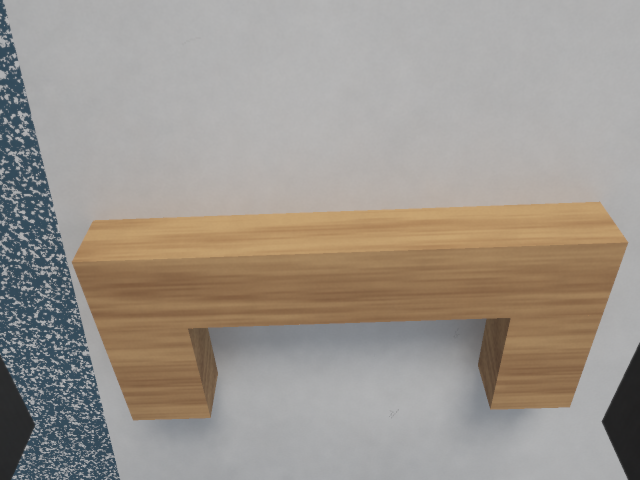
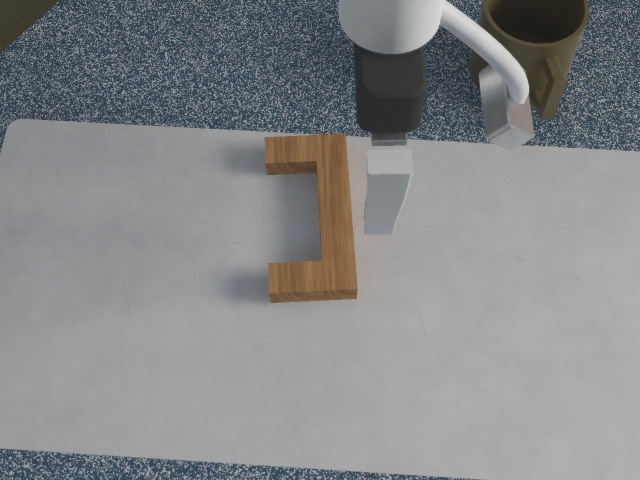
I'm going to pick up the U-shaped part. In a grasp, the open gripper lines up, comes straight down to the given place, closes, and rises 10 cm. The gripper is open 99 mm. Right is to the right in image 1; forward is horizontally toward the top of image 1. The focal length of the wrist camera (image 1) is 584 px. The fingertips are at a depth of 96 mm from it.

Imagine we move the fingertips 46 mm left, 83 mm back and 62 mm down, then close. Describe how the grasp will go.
It's held firmly, and lifts cleanly.

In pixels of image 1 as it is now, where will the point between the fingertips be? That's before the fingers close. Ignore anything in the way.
[181, 394]

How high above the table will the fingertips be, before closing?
13 mm

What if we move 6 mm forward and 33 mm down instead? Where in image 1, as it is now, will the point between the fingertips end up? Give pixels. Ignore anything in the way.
[317, 232]

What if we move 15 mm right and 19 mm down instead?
[397, 301]
